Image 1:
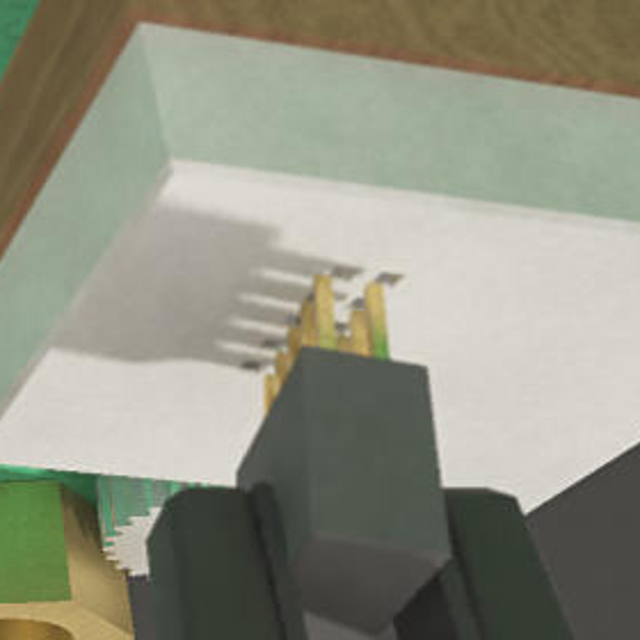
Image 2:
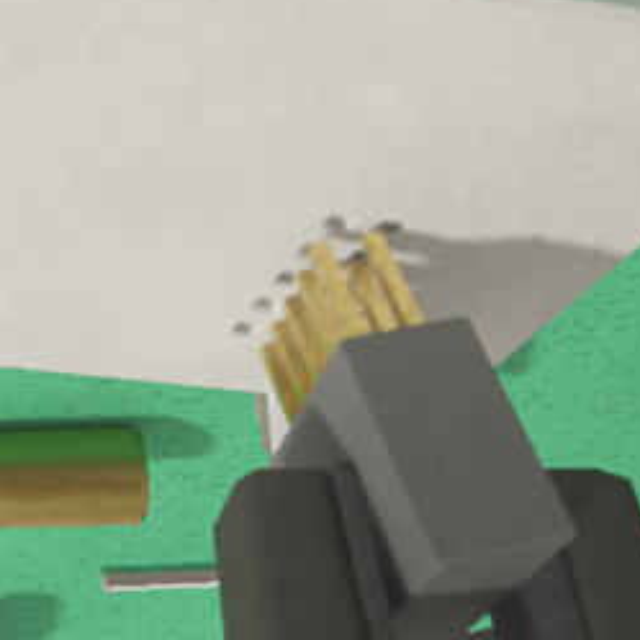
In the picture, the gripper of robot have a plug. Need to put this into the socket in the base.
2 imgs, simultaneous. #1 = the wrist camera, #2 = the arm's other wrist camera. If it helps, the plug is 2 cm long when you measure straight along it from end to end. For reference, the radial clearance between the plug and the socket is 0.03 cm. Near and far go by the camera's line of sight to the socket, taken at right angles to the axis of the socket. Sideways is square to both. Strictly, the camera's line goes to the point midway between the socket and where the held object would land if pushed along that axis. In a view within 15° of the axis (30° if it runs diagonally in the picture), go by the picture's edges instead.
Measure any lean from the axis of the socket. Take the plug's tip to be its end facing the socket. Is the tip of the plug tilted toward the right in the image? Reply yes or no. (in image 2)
no
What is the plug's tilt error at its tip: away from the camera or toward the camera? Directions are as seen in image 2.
The tip is off by 5.4° toward the camera.
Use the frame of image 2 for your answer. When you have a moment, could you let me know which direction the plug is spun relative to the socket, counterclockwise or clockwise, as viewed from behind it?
Counterclockwise
